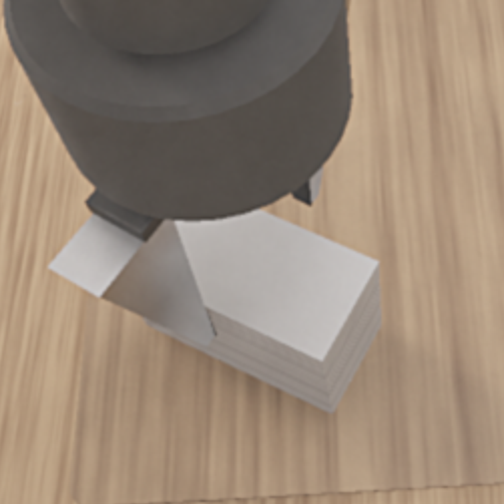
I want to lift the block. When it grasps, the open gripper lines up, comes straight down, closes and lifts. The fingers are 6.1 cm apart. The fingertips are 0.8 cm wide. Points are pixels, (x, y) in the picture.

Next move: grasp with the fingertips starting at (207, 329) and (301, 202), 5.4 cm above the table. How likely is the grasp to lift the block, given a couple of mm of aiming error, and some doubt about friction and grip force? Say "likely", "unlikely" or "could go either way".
could go either way
